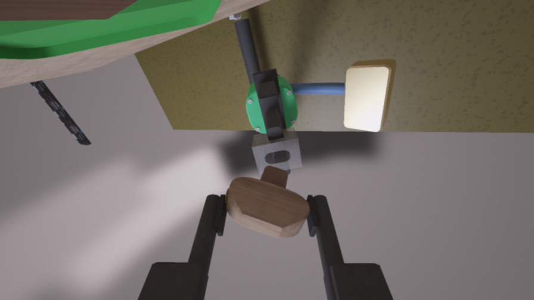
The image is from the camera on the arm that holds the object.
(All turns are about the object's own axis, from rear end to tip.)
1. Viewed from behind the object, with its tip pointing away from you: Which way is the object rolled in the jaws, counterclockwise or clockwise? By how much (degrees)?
14° clockwise
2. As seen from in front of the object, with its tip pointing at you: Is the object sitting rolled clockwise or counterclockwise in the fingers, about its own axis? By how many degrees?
14° counterclockwise
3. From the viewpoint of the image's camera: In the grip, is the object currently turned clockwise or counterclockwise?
clockwise
